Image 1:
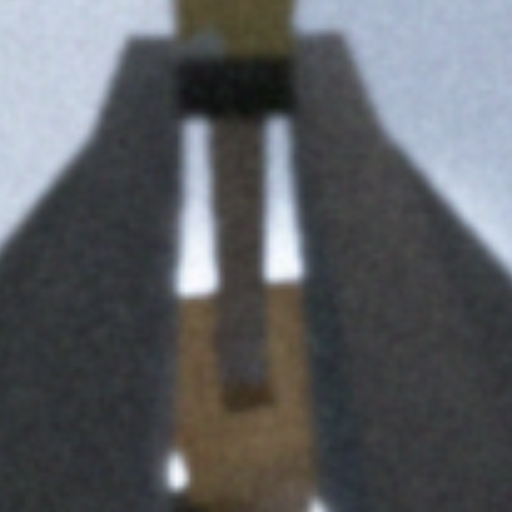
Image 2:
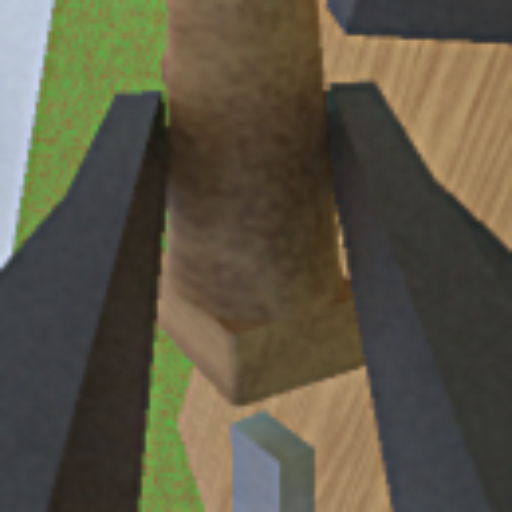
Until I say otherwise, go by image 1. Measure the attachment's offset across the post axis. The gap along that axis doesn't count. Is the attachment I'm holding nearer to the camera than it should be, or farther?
It's farther than it should be.

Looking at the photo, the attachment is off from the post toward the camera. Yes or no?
No

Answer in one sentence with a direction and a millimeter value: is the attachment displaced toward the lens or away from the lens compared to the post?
It is displaced 2 mm away from the lens.

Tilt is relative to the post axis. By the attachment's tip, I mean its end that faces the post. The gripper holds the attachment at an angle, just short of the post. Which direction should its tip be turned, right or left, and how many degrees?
Right, 2 degrees
